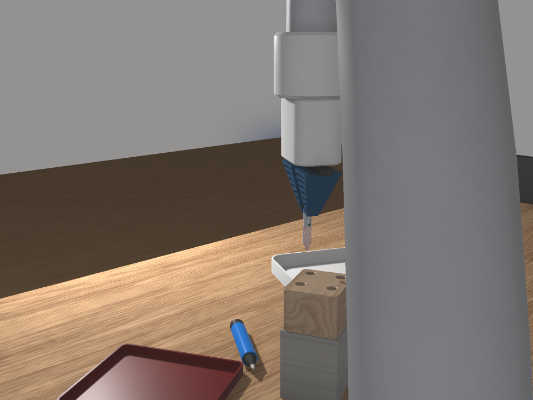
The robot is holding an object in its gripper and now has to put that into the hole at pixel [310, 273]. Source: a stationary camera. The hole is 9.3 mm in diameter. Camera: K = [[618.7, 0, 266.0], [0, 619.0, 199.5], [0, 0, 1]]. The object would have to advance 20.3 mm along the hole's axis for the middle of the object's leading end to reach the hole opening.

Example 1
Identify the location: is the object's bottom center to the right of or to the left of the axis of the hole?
Left
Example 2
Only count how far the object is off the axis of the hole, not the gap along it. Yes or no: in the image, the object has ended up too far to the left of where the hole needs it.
Yes
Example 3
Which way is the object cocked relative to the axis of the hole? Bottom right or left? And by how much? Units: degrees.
0.0 degrees
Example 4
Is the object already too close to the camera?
No
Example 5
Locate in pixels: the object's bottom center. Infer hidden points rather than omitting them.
[307, 250]
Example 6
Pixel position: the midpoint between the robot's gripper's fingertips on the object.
[309, 213]
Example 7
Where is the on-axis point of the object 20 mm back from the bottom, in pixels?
[307, 230]
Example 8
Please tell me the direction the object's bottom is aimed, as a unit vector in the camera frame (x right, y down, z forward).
[0.00, 0.97, 0.24]
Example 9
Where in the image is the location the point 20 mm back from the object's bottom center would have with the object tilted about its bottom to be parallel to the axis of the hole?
[307, 230]
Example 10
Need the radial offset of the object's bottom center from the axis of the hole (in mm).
11.9 mm
